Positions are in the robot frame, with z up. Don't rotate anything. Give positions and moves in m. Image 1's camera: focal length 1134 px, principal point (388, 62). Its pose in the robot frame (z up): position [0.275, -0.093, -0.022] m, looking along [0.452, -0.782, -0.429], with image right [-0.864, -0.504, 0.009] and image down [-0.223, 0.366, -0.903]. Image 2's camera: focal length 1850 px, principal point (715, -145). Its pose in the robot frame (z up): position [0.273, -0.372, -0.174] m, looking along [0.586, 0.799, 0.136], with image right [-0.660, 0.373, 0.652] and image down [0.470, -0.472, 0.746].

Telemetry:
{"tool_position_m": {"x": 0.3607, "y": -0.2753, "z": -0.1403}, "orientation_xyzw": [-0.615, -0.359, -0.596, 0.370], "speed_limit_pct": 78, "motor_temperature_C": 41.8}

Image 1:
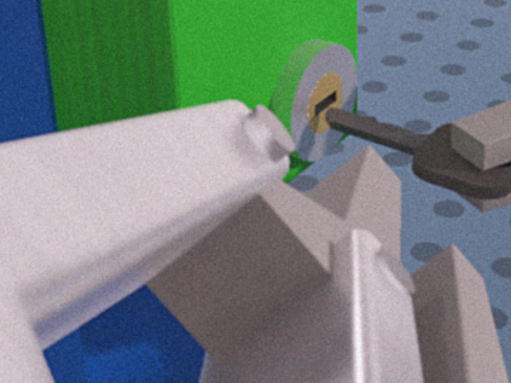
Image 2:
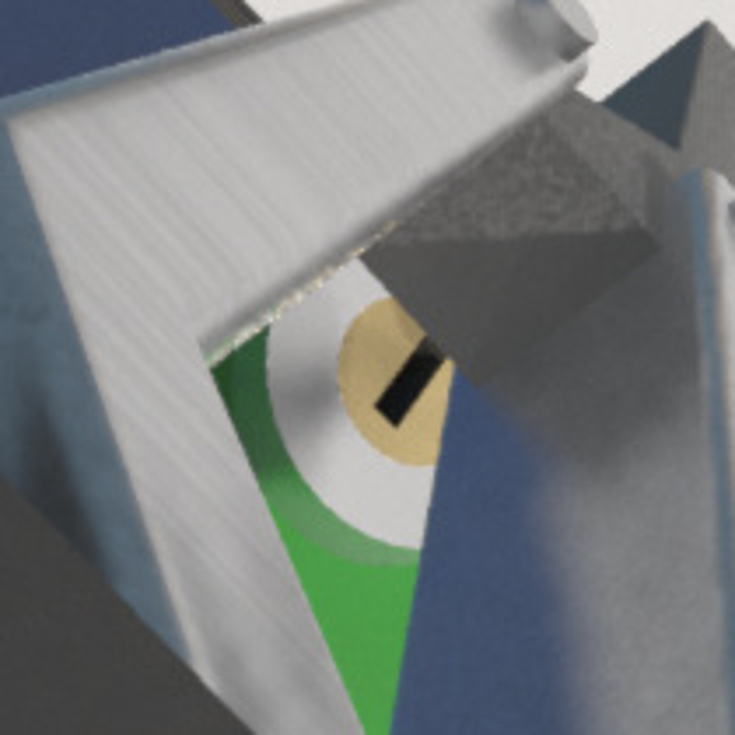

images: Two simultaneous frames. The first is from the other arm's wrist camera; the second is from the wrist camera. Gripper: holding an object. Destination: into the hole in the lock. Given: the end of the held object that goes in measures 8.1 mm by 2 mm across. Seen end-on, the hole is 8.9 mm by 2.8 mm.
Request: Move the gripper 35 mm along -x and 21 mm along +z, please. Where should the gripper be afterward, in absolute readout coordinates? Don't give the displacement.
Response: {"x": 0.3257, "y": -0.2753, "z": -0.1193}
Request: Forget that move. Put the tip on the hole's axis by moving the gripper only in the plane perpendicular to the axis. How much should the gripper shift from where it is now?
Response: {"x": 0.0000, "y": -0.0027, "z": 0.0006}
